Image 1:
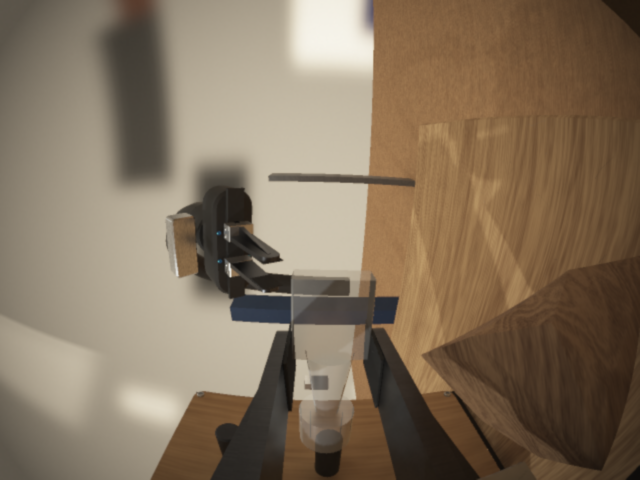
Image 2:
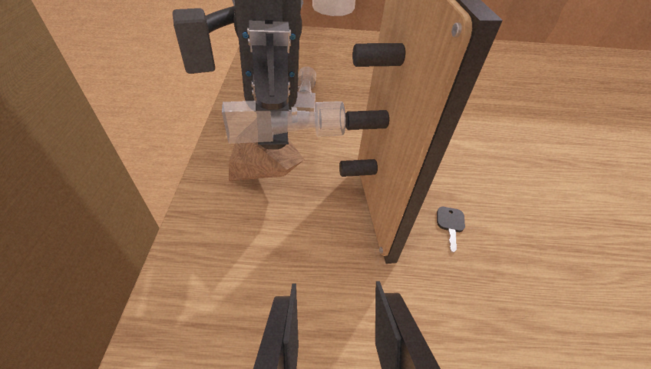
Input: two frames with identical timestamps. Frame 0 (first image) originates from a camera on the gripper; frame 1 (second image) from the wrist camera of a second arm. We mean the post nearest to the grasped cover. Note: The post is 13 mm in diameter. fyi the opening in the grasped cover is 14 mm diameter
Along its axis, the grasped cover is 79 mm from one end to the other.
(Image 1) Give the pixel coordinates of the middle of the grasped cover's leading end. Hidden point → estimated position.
(325, 434)
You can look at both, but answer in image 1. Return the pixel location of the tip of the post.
(329, 437)
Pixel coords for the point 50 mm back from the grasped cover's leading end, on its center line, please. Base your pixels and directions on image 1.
(330, 348)
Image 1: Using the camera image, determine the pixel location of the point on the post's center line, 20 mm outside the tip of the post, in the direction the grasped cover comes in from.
(331, 410)
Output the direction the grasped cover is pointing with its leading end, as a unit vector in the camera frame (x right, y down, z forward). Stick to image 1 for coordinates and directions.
[-0.03, 0.98, 0.19]
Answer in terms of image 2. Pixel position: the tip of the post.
(346, 120)
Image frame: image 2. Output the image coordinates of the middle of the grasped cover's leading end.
(342, 118)
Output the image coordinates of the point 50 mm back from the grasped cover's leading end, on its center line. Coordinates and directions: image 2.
(269, 121)
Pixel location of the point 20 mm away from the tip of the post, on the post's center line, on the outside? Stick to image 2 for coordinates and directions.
(317, 121)
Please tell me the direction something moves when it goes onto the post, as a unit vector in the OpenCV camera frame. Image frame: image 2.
[0.99, -0.06, 0.12]
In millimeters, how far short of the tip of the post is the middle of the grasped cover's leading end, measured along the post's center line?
2.8 mm
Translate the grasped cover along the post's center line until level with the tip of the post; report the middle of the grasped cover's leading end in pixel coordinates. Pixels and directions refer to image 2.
(346, 118)
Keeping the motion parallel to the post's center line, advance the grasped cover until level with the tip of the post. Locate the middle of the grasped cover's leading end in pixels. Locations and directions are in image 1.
(324, 437)
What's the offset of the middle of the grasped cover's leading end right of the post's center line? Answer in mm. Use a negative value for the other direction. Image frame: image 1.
-2.0
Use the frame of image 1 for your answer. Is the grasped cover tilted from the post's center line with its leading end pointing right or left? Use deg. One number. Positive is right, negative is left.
0
